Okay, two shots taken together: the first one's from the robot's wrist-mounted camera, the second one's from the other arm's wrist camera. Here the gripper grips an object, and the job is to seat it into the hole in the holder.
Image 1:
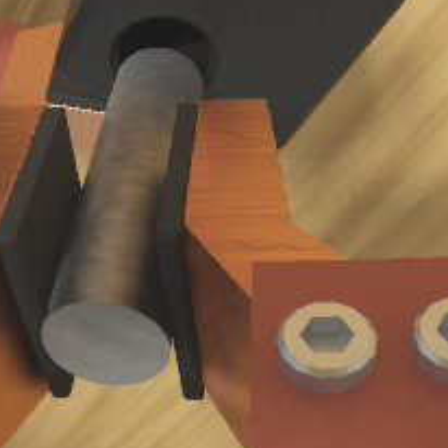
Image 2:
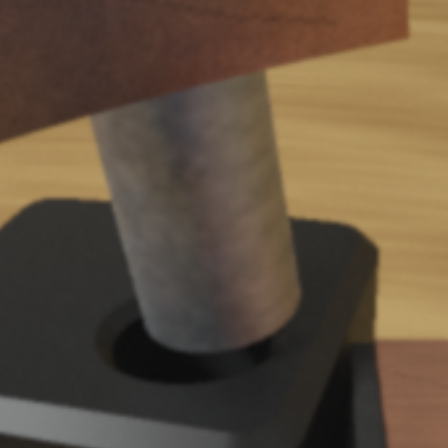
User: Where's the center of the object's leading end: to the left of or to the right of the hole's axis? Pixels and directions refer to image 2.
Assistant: right

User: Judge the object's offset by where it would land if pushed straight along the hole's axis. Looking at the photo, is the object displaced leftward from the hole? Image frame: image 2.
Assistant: No

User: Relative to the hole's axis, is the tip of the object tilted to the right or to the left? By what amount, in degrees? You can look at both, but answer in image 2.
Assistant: right, 8°

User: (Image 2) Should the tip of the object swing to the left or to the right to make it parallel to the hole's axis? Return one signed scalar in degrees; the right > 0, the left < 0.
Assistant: -8

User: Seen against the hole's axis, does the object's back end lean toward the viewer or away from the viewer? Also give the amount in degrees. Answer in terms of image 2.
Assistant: toward, 4°

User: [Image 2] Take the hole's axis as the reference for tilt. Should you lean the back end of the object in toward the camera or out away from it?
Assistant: away
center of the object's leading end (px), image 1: [159, 86]
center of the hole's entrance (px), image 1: [163, 61]
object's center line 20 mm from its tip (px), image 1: [138, 183]
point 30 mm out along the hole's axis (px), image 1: [149, 246]
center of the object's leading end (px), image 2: [221, 303]
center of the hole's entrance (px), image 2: [190, 329]
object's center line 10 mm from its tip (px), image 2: [195, 181]
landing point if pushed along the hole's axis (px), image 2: [223, 328]
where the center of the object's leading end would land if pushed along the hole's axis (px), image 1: [160, 75]
